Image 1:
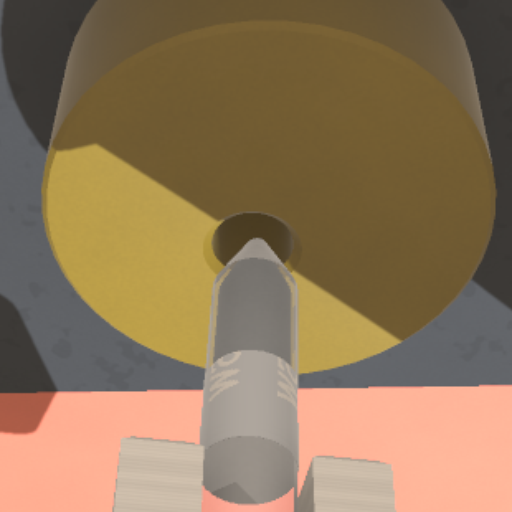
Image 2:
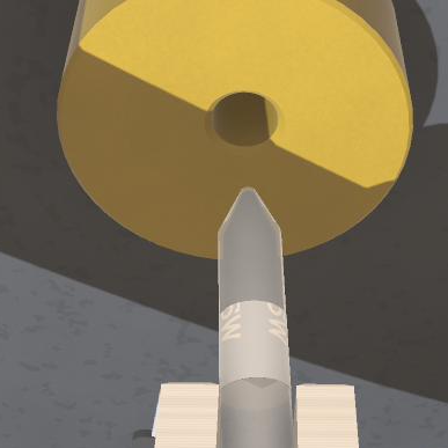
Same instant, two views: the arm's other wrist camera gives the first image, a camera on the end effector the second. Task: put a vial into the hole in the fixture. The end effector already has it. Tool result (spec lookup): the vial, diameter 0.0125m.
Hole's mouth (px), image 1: (252, 250)
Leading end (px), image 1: (257, 246)
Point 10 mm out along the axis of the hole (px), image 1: (251, 292)
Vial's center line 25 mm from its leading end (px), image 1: (252, 354)
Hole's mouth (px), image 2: (244, 124)
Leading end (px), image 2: (248, 192)
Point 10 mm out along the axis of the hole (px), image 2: (244, 157)
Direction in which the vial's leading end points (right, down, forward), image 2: [-0.04, -0.86, 0.51]
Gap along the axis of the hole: 0.0096 m
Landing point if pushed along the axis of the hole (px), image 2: (248, 160)
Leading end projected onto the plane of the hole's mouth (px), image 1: (257, 206)
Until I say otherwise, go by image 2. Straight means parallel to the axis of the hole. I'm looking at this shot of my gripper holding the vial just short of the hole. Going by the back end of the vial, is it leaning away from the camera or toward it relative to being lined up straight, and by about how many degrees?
Away from the camera, 5°
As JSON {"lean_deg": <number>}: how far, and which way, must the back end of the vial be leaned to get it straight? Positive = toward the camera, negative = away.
{"lean_deg": 5}
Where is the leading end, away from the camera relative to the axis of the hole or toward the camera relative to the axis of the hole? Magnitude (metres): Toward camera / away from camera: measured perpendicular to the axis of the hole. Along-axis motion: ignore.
0.0093 m away
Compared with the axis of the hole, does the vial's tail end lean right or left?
Right
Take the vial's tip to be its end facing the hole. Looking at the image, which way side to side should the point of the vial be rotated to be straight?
Right
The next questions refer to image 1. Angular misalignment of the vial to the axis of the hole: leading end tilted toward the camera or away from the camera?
Away
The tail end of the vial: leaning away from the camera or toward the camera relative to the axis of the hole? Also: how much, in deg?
5 deg toward
